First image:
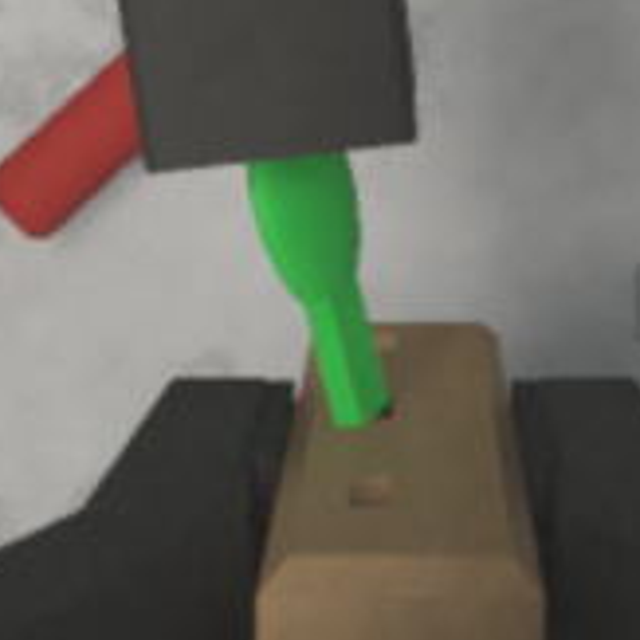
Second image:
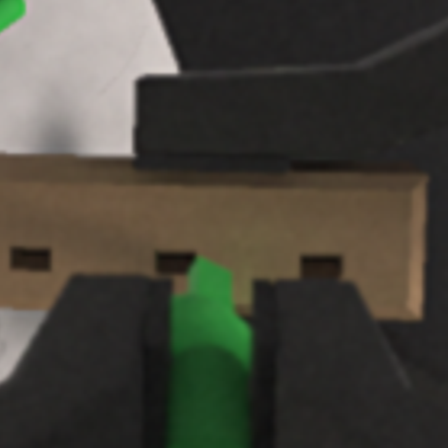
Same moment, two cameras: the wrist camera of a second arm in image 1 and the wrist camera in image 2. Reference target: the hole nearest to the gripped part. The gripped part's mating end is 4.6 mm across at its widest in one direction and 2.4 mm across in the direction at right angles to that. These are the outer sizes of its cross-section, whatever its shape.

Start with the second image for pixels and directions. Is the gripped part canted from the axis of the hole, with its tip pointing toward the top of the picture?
Yes
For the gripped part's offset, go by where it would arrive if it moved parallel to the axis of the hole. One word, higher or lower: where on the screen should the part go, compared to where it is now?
higher
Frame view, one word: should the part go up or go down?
up
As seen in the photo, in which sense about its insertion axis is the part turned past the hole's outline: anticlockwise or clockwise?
clockwise
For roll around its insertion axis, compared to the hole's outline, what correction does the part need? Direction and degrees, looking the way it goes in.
Counterclockwise 27°
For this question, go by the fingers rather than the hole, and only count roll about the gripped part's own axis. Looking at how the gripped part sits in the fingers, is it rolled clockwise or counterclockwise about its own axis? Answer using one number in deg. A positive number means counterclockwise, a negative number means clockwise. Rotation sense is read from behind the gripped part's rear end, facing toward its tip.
-28
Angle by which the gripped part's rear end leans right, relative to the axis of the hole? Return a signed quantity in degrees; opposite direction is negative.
0
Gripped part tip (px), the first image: (363, 414)
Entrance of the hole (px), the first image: (374, 406)
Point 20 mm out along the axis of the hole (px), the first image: (373, 161)
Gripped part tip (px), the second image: (210, 271)
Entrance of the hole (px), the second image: (175, 262)
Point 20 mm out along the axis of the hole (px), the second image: (169, 297)
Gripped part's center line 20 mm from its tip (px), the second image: (209, 349)
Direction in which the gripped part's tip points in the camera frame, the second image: [0.01, -0.33, 0.94]
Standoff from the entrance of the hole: 0.8 mm
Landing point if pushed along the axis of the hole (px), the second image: (210, 270)
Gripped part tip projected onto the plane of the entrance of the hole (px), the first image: (363, 424)
